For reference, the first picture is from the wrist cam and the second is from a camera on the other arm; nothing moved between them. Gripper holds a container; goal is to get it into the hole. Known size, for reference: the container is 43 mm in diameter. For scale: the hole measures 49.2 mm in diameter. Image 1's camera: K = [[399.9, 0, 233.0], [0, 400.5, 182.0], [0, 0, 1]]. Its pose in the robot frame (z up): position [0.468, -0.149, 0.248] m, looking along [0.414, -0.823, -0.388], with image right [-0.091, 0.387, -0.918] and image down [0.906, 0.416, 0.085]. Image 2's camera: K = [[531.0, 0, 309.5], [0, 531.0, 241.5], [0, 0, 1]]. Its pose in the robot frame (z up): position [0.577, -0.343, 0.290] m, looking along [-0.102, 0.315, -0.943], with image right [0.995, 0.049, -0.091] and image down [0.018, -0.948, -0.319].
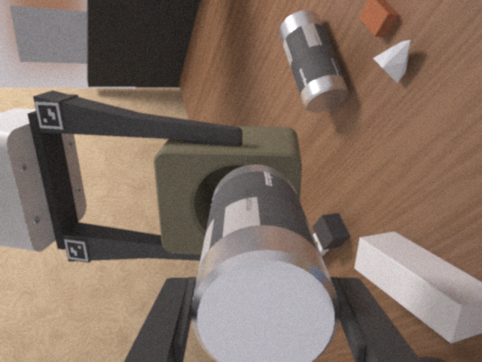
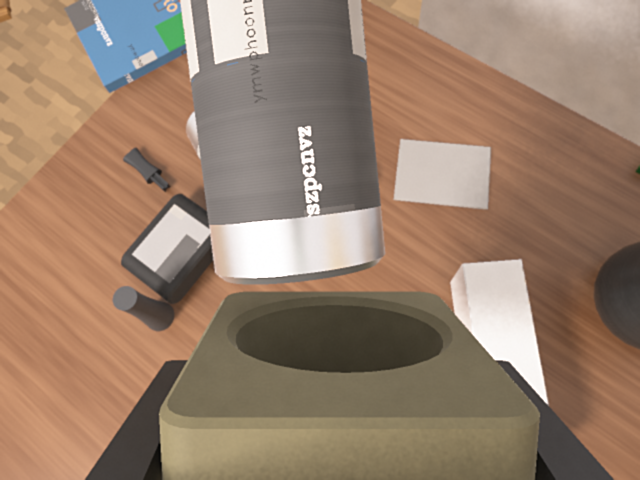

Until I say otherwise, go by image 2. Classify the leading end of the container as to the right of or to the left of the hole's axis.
Left
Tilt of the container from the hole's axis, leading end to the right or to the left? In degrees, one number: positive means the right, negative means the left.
6
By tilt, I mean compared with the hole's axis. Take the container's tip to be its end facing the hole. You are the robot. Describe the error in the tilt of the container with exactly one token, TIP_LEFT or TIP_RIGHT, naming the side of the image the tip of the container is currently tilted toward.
TIP_RIGHT
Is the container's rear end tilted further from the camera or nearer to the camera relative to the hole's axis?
Further
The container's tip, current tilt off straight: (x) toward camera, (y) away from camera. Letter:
x
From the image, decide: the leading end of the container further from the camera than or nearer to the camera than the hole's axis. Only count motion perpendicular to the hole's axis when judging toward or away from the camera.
Further
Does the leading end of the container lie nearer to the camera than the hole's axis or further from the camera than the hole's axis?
Further
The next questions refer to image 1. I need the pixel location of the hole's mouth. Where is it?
(237, 208)
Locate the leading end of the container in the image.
(254, 204)
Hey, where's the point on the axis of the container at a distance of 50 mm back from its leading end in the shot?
(259, 250)
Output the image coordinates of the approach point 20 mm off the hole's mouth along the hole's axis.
(234, 227)
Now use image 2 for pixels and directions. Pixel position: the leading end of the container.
(301, 269)
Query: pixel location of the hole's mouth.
(338, 326)
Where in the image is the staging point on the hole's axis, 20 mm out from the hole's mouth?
(339, 244)
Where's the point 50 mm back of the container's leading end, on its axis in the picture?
(278, 68)
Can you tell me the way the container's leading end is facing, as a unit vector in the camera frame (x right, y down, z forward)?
[0.11, 0.99, 0.09]
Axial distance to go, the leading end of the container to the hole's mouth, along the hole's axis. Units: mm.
12.0 mm
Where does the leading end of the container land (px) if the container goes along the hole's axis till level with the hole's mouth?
(301, 314)
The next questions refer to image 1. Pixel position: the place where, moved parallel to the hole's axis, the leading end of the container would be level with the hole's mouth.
(255, 194)
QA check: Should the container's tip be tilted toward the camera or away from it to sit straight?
The tip should be tilted 7° toward the camera.
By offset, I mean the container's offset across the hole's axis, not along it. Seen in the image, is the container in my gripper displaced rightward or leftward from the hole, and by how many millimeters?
Rightward, 8.5 mm
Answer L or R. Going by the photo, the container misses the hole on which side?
R
